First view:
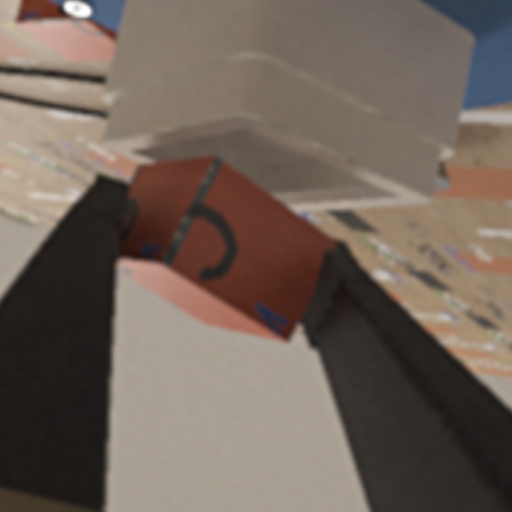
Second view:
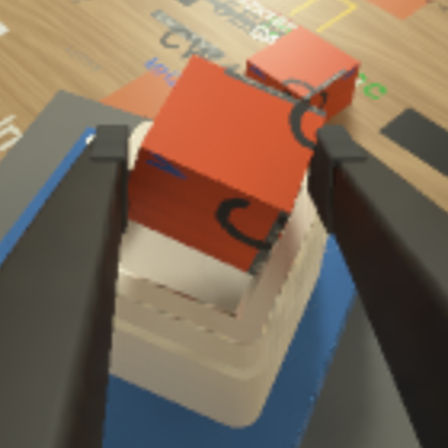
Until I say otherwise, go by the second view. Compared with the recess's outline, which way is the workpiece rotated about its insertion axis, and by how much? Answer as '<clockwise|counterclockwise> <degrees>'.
counterclockwise 5
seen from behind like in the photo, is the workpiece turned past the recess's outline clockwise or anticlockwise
anticlockwise
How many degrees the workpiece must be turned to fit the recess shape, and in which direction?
5° clockwise
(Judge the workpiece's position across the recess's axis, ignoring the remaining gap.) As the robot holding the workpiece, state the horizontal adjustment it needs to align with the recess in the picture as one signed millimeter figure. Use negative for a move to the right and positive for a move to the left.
+3.3 mm
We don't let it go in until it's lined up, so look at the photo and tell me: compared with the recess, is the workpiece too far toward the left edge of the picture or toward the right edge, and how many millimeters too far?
Toward the right edge, 3.3 mm
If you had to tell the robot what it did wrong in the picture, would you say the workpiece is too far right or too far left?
I'd say it's too far right.
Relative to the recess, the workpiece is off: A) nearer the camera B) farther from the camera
B
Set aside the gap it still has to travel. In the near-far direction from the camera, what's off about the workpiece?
It's too far from the camera.
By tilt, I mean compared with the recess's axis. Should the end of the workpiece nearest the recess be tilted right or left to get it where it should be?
right
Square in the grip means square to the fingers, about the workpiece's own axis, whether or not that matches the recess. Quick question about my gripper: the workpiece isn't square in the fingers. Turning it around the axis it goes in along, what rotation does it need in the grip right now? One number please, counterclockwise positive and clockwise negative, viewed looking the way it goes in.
21°
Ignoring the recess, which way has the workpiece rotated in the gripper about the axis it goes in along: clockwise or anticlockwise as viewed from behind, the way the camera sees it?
clockwise
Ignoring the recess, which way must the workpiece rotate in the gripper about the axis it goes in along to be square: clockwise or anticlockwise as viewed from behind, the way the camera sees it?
anticlockwise
